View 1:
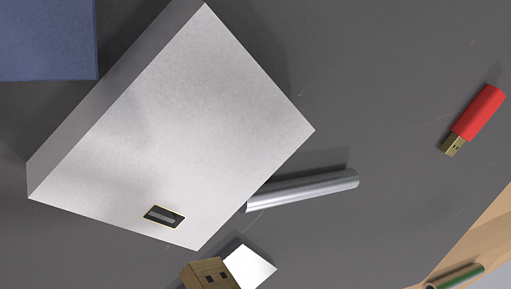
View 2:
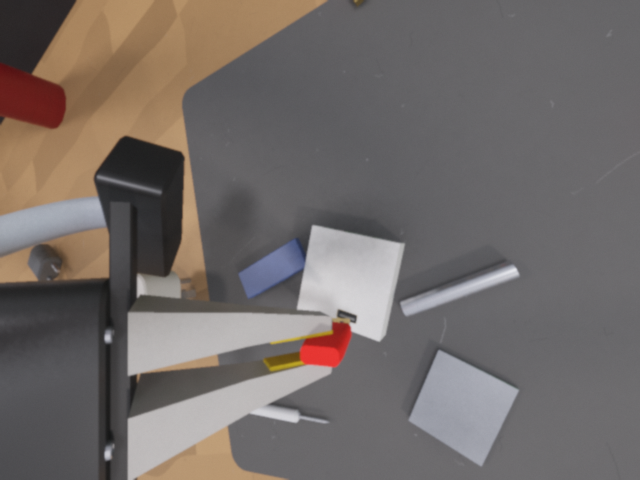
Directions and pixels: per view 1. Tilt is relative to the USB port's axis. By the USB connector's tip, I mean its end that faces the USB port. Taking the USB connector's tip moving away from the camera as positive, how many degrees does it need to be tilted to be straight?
11.3°

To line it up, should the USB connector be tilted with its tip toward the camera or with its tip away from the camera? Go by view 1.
Tilt it 11.3° with its tip away from the camera.

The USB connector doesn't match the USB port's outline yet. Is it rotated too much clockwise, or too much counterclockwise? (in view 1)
It's rotated too much counterclockwise.

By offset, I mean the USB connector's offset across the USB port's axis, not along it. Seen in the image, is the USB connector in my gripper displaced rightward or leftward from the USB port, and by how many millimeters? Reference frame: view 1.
Rightward, 2.9 mm

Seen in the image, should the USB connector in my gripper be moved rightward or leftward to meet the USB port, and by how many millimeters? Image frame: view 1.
Leftward, 2.9 mm

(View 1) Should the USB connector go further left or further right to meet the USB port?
left

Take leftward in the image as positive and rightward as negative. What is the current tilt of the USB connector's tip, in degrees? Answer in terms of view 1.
6.2°

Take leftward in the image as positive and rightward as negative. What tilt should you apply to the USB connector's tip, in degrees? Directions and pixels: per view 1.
-6.2°

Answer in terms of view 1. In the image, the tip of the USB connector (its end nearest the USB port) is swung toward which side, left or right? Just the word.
left

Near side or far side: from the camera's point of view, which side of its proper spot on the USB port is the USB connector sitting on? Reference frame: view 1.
Far side

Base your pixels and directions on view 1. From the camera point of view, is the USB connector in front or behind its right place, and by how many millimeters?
Behind, 1.0 mm

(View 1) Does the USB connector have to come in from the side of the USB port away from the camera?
Yes
